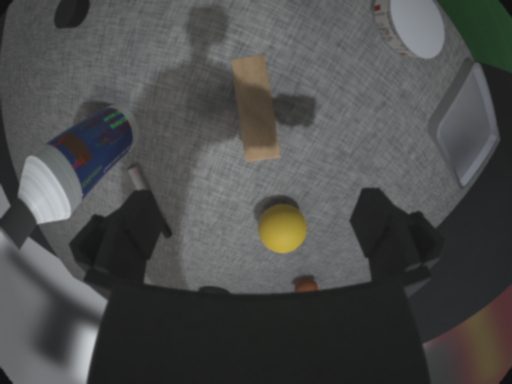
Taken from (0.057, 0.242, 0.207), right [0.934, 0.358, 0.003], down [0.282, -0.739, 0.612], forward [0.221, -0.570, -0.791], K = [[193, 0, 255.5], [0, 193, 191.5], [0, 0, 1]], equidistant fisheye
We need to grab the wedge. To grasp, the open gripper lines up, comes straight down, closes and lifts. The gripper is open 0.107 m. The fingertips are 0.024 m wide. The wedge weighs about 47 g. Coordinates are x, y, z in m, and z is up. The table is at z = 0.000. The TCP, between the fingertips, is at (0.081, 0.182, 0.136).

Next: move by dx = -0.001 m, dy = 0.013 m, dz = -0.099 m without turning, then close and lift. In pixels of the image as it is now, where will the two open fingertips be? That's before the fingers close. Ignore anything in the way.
(202, 124) and (317, 123)

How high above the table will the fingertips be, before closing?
0.037 m

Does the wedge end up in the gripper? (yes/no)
no
